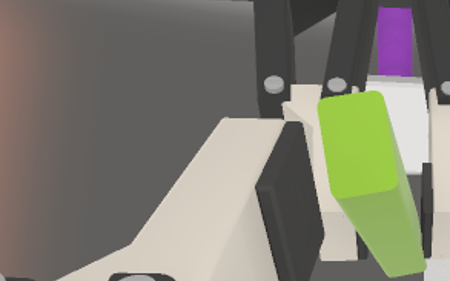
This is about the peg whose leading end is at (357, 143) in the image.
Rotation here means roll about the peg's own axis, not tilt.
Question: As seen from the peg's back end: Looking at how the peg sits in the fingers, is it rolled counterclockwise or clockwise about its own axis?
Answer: Clockwise
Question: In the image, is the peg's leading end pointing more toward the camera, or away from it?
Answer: Toward
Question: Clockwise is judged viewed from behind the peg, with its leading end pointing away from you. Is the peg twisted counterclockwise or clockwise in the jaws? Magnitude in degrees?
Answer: 9 degrees clockwise
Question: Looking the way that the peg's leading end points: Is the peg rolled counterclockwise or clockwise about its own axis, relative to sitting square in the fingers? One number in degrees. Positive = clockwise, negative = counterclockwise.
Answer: 9
